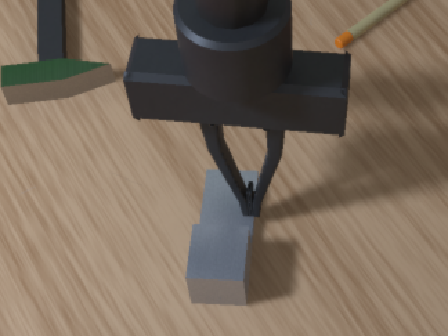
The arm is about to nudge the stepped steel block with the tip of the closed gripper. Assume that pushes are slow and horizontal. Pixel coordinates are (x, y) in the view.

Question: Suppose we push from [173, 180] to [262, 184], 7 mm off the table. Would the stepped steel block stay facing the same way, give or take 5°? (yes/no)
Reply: no
